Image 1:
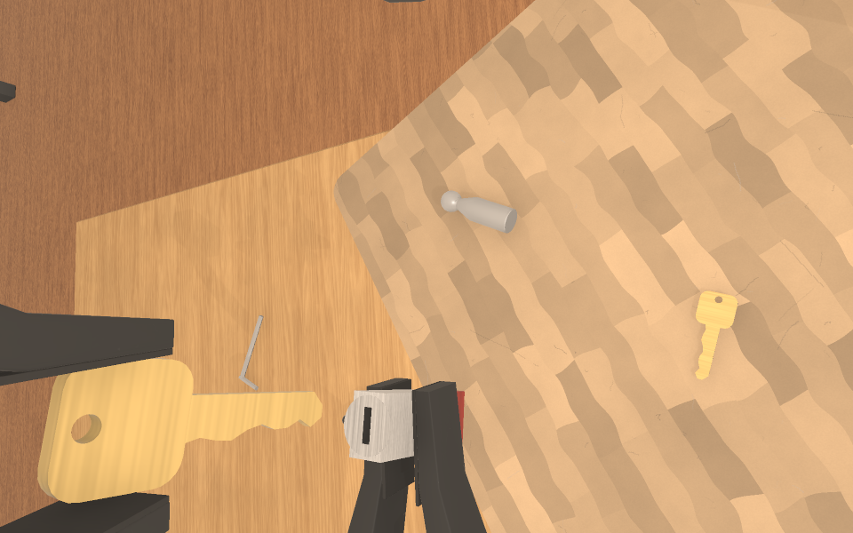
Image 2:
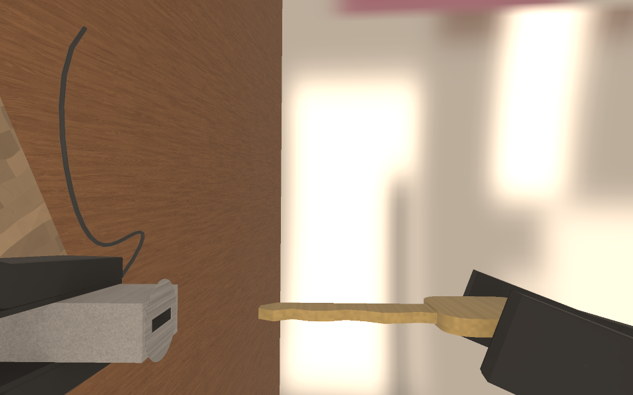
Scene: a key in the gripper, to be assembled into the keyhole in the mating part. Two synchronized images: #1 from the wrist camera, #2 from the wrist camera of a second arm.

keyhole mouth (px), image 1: (366, 425)
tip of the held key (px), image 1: (318, 410)
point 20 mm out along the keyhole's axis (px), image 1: (307, 431)
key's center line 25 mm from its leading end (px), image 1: (221, 417)
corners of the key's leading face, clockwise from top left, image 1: (316, 404), (322, 405), (321, 417), (314, 415)
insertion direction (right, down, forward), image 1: [0.53, 0.18, 0.83]
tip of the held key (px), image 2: (259, 311)
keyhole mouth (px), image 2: (161, 319)
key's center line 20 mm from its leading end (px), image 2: (365, 313)
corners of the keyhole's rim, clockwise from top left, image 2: (151, 319), (170, 307), (170, 318), (151, 333)
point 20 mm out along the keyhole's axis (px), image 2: (273, 320)
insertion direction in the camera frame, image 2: [-1.00, 0.00, 0.01]
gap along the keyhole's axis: 1.7 cm
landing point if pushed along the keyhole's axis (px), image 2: (170, 311)
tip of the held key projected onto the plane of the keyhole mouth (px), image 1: (367, 407)
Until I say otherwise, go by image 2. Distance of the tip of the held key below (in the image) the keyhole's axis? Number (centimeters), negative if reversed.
-0.1
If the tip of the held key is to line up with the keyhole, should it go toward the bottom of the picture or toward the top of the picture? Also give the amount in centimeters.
0.1 cm down
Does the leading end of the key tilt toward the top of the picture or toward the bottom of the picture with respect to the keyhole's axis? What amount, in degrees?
0°
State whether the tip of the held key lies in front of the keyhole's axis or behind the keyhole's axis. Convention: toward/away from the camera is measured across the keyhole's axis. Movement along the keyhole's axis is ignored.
behind
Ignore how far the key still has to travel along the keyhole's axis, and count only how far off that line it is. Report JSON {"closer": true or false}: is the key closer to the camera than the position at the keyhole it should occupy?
{"closer": false}
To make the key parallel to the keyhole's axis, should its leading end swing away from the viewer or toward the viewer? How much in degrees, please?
0°
